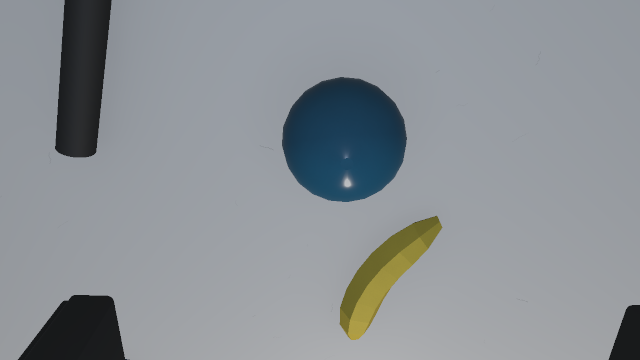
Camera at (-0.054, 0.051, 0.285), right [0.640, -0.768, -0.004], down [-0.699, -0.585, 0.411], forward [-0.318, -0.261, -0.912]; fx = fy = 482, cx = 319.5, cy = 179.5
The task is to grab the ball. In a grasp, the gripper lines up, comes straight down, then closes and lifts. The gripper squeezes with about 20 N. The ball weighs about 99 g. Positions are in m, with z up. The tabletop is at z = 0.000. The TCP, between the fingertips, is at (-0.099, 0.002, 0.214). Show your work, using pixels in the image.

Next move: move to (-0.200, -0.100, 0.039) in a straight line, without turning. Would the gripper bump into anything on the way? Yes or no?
Path of the gripper's tip: (367, 343) to (355, 318)
Height above the table: 0.214 m to 0.039 m
Nothing is in the way.
Answer: No
